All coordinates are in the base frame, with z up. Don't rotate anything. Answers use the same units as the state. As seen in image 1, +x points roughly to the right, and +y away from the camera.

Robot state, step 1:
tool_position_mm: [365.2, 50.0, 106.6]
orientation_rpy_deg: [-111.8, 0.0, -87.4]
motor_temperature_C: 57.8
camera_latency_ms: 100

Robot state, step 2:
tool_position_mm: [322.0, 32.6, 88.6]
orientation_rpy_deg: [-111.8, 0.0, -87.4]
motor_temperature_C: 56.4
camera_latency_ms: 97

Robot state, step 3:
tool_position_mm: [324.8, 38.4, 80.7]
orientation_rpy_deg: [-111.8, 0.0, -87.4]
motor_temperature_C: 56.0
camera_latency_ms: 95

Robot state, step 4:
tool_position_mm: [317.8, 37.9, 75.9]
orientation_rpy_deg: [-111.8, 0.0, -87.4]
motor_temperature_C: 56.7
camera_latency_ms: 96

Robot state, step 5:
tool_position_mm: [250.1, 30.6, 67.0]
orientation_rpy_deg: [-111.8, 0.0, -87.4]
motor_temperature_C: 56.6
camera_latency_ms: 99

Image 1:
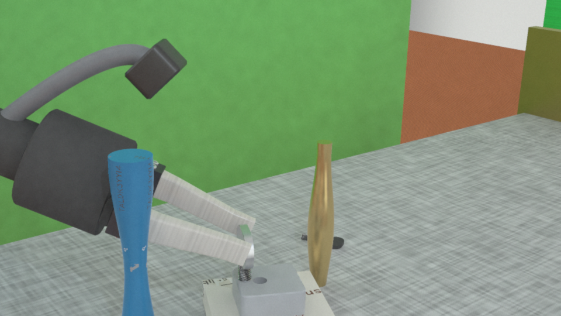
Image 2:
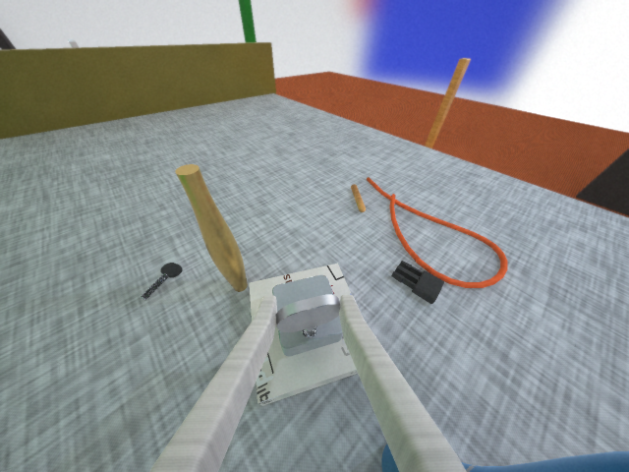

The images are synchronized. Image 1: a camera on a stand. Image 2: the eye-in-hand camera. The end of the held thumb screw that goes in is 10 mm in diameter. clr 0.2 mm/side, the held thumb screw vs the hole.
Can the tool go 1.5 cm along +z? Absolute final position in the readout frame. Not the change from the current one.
[250.1, 30.6, 82.0]

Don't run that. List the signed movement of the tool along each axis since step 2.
[-71.9, -2.0, -21.6]
